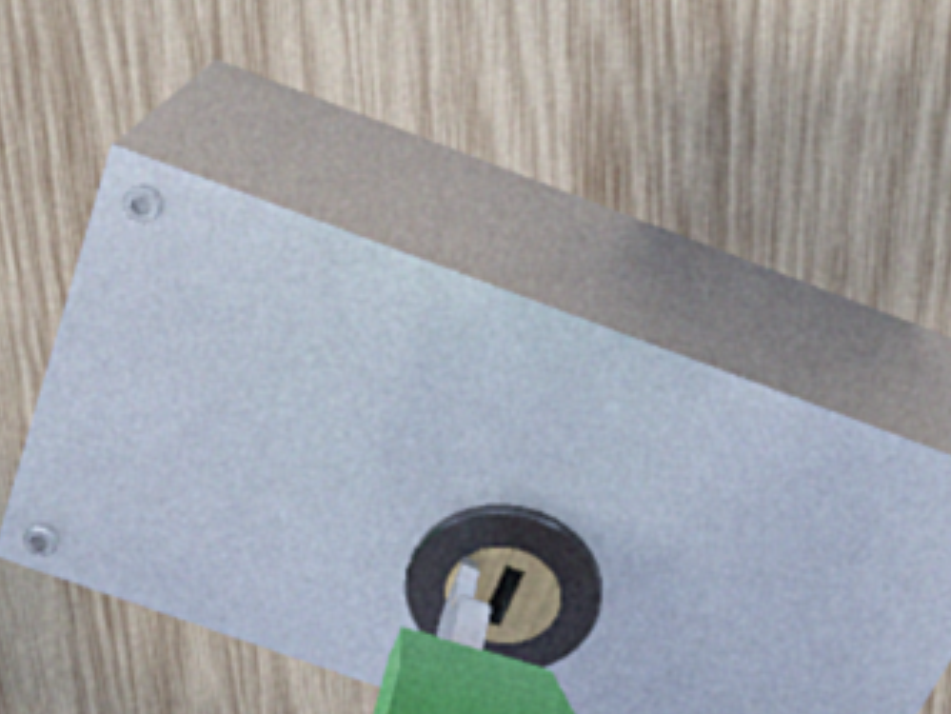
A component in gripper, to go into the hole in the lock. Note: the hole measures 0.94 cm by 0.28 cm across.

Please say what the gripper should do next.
Tilt the component's back end 3° right and 9° away from the camera, pivoting on its tip. Shift the component 4.9 mm right and 4.8 mm away from the camera. Then slide it straight in.
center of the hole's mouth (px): (502, 595)
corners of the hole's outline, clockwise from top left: (505, 564), (525, 571), (500, 626), (480, 619)
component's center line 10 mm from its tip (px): (455, 614)
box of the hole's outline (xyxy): [480, 564, 525, 626]
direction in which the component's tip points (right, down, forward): [0.06, -0.13, 0.99]
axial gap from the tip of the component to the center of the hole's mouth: 1.5 mm
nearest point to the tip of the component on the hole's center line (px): (501, 604)
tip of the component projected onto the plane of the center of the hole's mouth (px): (469, 559)
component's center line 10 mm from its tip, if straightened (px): (457, 627)
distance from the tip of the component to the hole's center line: 6.8 mm
